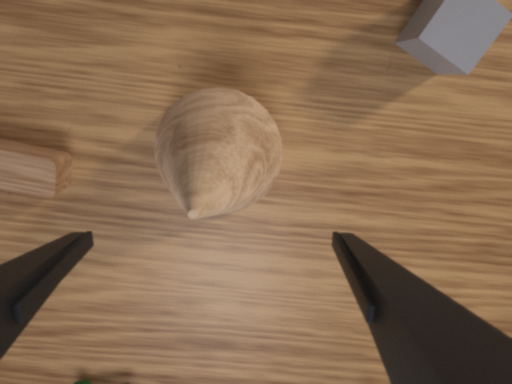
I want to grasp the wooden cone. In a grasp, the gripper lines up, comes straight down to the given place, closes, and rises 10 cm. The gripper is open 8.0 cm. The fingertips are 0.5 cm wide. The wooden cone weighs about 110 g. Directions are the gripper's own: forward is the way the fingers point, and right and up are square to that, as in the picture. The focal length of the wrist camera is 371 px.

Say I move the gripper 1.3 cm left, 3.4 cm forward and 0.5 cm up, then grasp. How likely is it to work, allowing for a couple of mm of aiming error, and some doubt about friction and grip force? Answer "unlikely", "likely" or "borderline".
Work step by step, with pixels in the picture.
Open fingertips: (95, 192) and (286, 193)
Their height above the table: 7.8 cm
Way in: clear.
The fingers overlap it by 2.5 cm from their tips.
Width at the pads: 2.0 cm
Once gripped, the pads press on it about 20° from head-on.
Weight: about 110 g
Center of mass: (214, 163), 0.0 cm horizontally from the middle of where it's gripped
The pads can hold that.
Answer: likely
